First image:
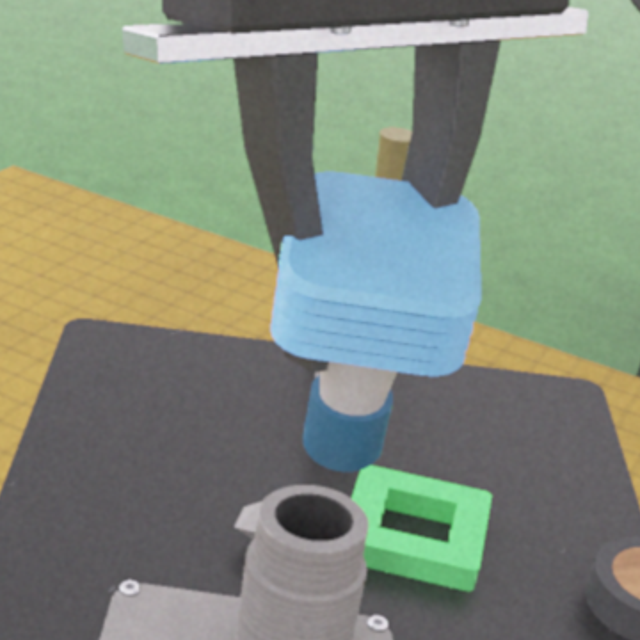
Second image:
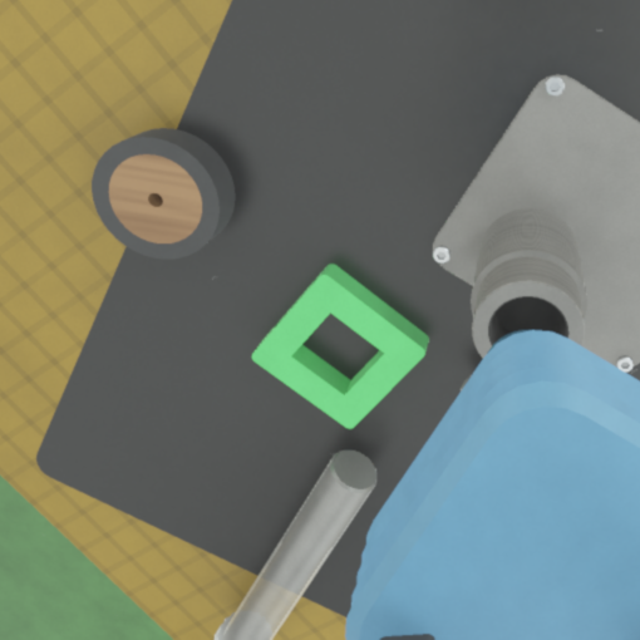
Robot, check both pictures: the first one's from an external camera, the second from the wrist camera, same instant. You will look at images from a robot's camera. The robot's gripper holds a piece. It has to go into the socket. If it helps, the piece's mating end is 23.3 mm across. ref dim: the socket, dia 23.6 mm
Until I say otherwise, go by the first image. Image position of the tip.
(341, 445)

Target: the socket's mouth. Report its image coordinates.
(314, 516)

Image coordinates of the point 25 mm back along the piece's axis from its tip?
(355, 379)

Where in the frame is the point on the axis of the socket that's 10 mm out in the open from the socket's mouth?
(318, 490)

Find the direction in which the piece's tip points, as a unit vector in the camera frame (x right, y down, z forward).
[-0.10, 0.70, 0.70]

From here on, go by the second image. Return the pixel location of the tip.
(527, 370)

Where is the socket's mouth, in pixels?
(528, 332)

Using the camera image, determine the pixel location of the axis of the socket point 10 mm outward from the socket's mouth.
(528, 350)

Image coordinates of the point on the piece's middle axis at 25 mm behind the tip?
(534, 423)

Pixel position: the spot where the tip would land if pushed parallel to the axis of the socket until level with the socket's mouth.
(528, 309)

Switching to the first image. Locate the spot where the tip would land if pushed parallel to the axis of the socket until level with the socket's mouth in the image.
(326, 531)

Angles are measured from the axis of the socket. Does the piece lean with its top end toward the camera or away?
toward

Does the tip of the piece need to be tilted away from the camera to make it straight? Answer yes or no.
no

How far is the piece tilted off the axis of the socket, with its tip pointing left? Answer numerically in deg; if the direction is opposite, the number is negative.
+1.0

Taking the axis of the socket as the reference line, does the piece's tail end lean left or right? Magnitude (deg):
1.0 deg right

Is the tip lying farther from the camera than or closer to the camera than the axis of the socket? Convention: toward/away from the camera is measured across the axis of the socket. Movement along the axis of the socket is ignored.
closer

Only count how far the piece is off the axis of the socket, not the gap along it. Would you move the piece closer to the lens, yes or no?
No

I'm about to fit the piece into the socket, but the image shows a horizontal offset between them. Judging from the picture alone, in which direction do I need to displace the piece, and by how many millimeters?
Left, 4.7 mm.

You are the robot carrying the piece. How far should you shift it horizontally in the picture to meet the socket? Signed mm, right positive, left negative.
-4.7 mm

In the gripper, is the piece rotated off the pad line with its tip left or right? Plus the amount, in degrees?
4.4 deg right
